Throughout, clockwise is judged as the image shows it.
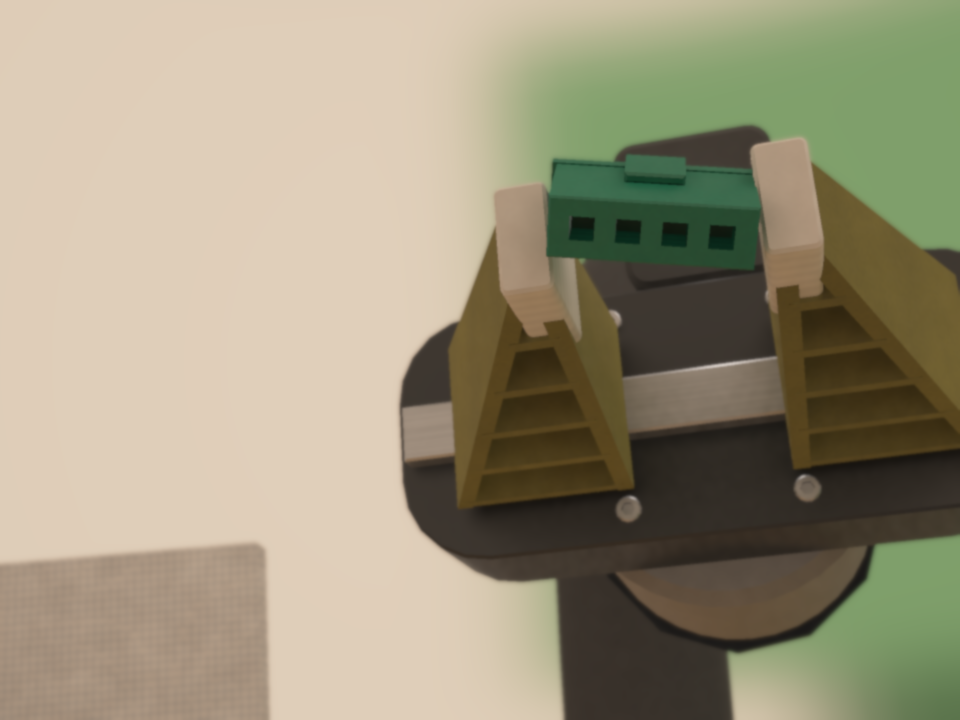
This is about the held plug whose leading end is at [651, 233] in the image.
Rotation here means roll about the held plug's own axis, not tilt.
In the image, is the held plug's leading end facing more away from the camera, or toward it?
Toward
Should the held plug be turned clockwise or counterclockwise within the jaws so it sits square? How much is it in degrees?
Counterclockwise, 13°
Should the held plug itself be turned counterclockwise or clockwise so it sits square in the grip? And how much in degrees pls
Counterclockwise, 13°
